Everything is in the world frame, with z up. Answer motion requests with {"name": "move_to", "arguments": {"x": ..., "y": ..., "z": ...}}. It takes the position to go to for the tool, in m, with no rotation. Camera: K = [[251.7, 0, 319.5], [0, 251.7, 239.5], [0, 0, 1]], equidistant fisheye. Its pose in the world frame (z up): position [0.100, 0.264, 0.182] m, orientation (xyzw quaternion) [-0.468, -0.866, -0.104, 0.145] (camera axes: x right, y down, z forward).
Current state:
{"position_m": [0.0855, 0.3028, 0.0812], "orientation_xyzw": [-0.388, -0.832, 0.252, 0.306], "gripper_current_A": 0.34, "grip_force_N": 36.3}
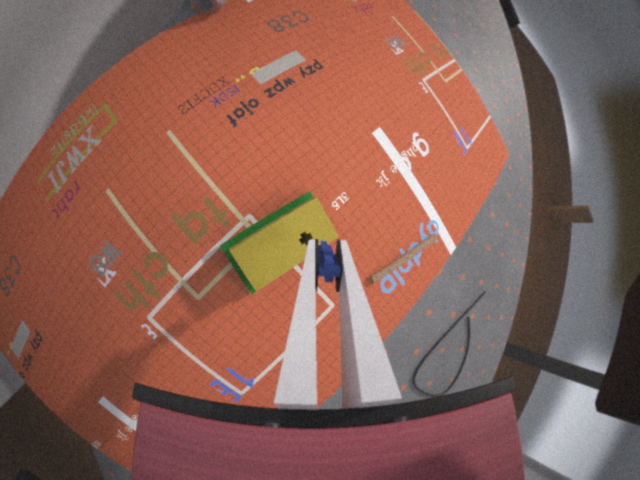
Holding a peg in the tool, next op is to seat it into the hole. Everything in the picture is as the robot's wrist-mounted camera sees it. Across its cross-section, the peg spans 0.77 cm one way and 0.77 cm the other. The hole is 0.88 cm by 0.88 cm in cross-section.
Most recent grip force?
36.3 N
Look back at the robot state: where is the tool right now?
[0.0855, 0.3028, 0.0812]
